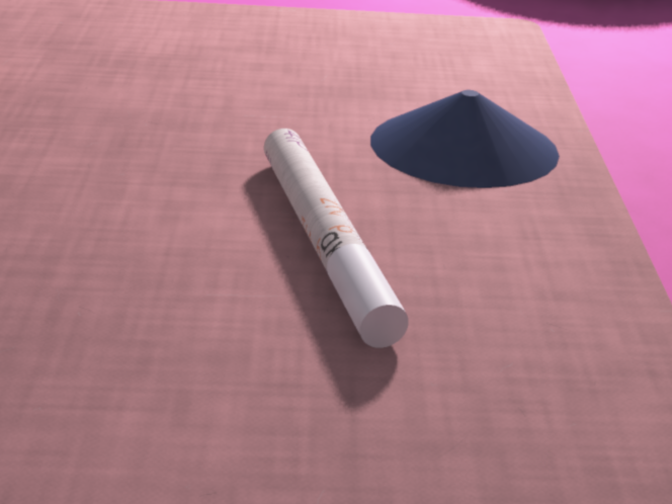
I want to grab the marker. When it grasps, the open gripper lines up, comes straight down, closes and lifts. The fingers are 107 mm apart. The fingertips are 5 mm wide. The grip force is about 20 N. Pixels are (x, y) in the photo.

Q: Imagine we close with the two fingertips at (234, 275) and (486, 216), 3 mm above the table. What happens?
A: It's held firmly, and lifts cleanly.
